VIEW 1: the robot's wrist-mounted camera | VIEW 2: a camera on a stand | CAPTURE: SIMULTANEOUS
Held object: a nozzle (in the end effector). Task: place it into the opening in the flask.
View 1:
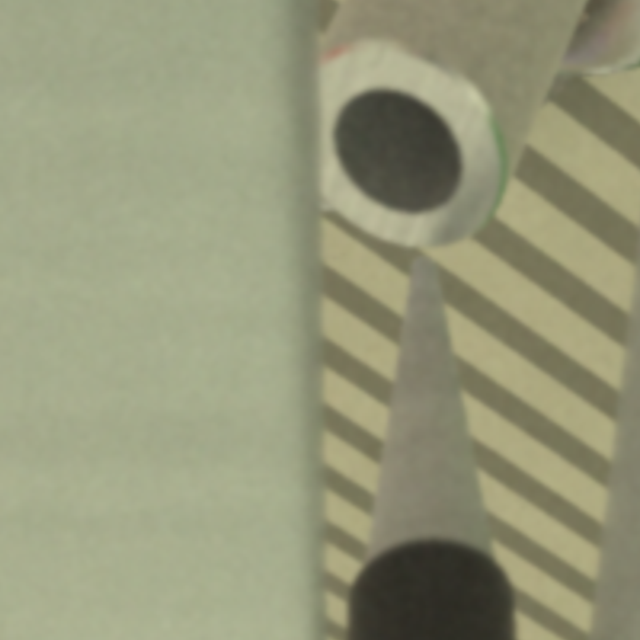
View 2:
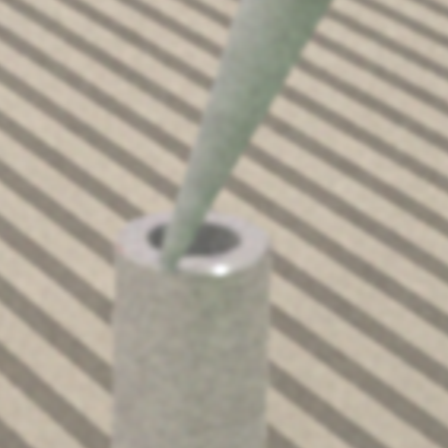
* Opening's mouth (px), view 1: (397, 153)
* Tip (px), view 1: (423, 267)
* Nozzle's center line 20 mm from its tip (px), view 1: (427, 426)
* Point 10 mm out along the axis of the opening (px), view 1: (355, 244)
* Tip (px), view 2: (165, 267)
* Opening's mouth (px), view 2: (193, 238)
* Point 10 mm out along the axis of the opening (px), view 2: (195, 154)
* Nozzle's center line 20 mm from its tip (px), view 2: (235, 108)
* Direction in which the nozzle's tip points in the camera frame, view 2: [-0.37, 0.89, 0.28]
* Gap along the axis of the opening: 1 mm
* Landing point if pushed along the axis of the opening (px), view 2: (165, 271)
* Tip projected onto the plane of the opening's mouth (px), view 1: (425, 262)
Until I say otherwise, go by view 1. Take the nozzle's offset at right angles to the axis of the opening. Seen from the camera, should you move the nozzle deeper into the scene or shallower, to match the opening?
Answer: Shallower
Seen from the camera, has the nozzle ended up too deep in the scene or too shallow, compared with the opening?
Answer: Too deep
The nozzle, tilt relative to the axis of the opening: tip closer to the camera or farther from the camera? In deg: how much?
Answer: 15 deg farther
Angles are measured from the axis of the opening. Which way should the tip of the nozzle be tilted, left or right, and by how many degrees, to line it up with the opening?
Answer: Right, 14 degrees
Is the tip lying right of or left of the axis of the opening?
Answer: Right
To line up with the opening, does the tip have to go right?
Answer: No
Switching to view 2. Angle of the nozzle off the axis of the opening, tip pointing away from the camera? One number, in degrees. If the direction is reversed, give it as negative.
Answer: 2
